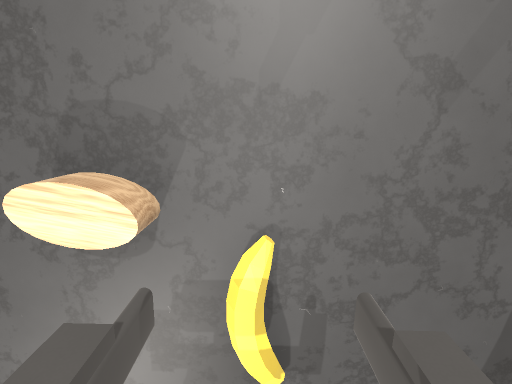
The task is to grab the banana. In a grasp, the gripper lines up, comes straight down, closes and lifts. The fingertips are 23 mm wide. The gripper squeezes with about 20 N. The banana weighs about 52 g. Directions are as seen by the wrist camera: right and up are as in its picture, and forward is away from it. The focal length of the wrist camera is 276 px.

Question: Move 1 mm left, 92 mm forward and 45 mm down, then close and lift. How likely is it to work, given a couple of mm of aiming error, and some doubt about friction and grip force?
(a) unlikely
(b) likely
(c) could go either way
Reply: b

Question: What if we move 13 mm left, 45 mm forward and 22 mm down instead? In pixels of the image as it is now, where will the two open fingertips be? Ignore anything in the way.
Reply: (159, 312) and (308, 315)

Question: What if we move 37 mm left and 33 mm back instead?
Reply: (16, 346) and (281, 351)
